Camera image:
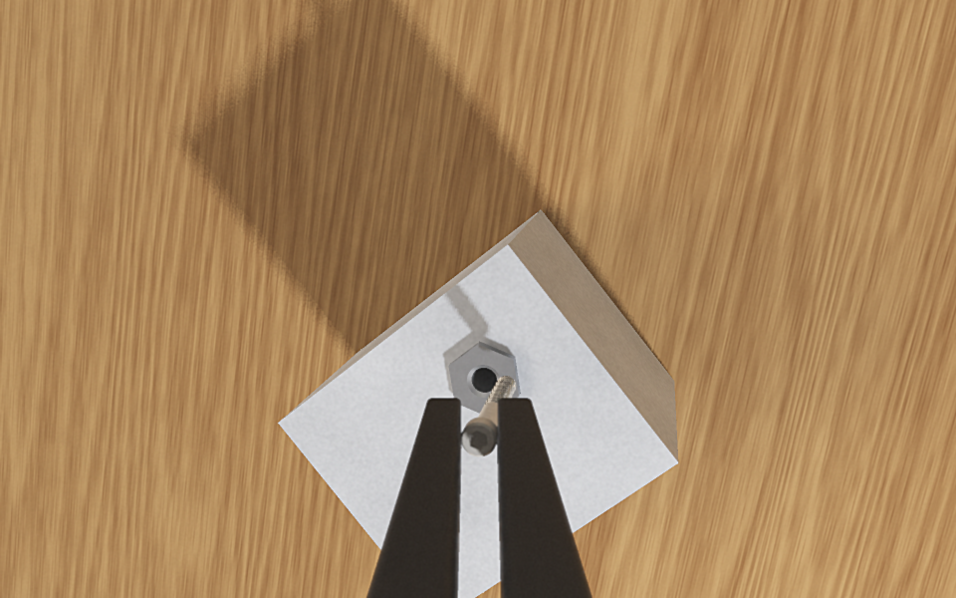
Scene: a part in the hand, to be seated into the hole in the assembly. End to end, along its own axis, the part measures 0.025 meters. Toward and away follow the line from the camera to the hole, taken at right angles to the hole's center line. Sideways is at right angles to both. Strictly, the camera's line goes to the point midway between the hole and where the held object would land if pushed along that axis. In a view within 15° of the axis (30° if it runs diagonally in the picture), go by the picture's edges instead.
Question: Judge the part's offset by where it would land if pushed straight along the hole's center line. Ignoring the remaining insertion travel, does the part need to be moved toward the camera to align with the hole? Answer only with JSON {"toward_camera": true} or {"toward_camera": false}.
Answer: {"toward_camera": false}

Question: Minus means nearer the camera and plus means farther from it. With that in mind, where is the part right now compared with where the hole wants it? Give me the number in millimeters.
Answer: -3.1 mm

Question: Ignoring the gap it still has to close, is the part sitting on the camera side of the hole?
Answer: Yes

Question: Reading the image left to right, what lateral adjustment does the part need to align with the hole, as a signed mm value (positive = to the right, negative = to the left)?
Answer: -3.3 mm

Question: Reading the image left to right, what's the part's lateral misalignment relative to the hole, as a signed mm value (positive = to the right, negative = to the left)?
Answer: +3.3 mm
